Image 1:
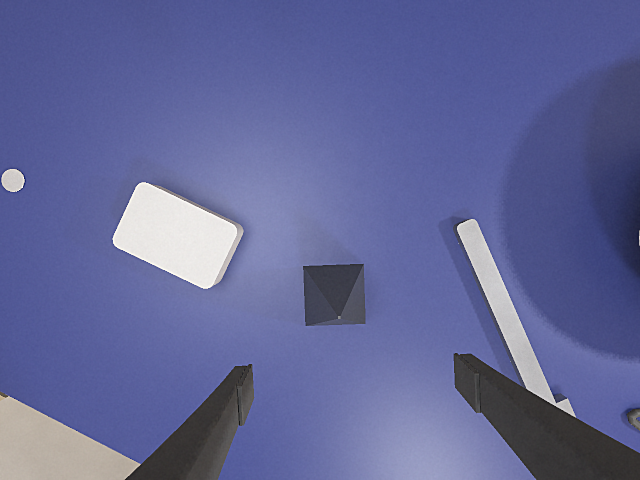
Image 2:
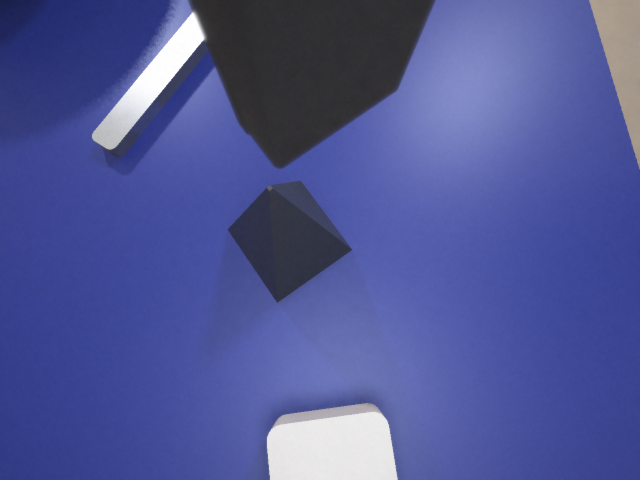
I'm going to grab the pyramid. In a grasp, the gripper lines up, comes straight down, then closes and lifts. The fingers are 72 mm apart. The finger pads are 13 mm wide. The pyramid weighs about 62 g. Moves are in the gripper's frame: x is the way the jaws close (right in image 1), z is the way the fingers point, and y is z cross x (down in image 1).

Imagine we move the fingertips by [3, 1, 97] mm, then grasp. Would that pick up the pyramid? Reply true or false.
false

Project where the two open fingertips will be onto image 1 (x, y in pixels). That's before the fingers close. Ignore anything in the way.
[285, 318] and [404, 312]

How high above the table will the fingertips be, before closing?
89 mm

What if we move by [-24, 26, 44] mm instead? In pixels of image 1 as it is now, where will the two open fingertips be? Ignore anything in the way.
[221, 401] and [374, 393]

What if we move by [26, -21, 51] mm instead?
[320, 294] and [469, 286]
